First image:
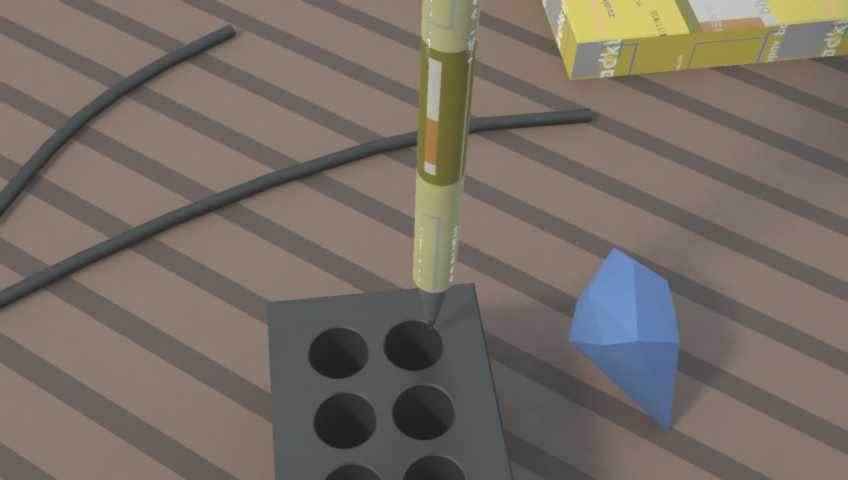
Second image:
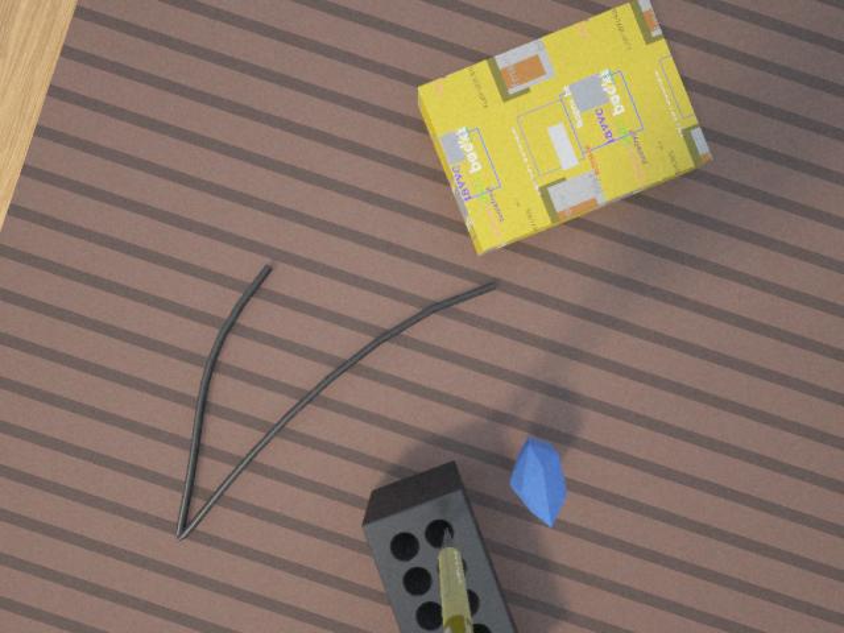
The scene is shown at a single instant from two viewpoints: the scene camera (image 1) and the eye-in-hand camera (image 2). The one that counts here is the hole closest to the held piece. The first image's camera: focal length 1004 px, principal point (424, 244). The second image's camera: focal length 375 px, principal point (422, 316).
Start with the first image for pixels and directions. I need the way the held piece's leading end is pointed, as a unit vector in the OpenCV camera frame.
[-0.03, 0.61, 0.79]
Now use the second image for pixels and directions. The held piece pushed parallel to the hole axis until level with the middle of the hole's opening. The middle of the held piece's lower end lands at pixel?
(446, 526)
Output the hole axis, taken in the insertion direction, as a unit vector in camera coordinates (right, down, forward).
[0.00, 0.00, 1.00]
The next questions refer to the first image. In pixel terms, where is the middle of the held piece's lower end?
(430, 328)
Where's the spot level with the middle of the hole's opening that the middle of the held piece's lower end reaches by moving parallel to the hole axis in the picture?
(430, 333)
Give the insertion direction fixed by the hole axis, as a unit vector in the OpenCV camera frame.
[-0.03, 0.61, 0.79]
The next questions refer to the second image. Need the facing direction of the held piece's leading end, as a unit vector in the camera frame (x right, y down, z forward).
[0.00, 0.00, 1.00]
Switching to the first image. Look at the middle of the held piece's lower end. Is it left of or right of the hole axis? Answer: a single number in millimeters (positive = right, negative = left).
4
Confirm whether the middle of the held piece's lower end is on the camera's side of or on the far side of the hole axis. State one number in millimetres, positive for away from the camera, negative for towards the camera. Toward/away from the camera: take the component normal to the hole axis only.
4
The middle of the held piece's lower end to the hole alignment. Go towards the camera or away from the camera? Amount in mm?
towards, 4 mm
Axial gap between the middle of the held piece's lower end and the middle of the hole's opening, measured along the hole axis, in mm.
2 mm
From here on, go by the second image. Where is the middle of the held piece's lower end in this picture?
(446, 528)
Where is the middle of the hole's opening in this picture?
(439, 534)
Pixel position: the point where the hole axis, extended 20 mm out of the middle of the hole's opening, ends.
(441, 559)
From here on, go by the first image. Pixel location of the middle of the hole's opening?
(413, 344)
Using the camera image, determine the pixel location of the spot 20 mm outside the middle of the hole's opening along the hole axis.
(415, 300)
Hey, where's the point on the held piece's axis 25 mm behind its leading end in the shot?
(434, 271)
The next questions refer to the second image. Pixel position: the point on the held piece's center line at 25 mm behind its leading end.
(450, 560)
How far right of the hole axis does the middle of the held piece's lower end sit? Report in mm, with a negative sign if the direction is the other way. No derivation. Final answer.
4
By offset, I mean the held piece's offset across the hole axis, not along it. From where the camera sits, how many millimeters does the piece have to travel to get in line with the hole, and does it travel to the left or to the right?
4 mm, to the left
